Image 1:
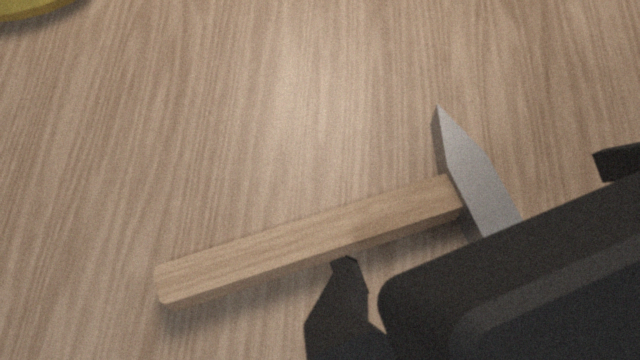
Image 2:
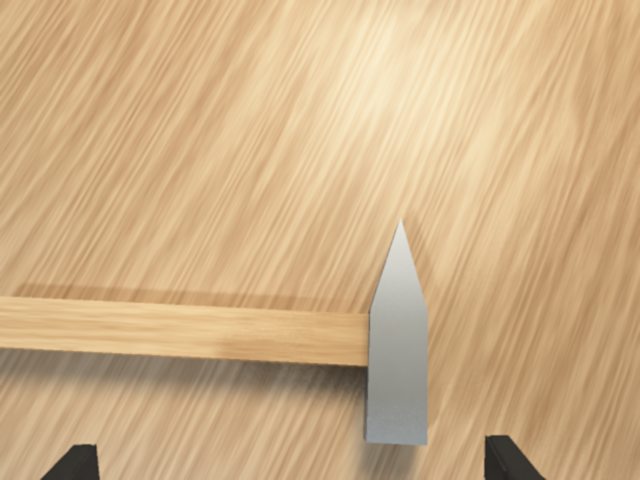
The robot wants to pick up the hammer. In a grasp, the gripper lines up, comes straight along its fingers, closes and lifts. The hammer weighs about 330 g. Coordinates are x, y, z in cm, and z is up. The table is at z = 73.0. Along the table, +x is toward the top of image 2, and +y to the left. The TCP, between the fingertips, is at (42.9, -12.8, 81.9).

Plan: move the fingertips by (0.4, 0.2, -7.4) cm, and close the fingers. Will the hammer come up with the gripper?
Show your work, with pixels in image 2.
Open fingertips: (165, 432) and (430, 426)
Their height above the table: 1.5 cm
Way in: clear.
The fingers overlap it by 1.0 cm from their tips.
They only catch its edge, so the first finger pushes it aside.
Answer: No.

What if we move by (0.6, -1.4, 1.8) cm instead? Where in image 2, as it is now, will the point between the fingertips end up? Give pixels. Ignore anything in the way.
(345, 442)

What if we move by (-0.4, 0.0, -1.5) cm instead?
(293, 467)

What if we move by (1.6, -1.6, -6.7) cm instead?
(341, 398)

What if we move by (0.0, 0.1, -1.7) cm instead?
(291, 454)

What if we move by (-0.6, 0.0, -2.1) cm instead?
(294, 473)

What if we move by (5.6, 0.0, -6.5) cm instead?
(302, 294)
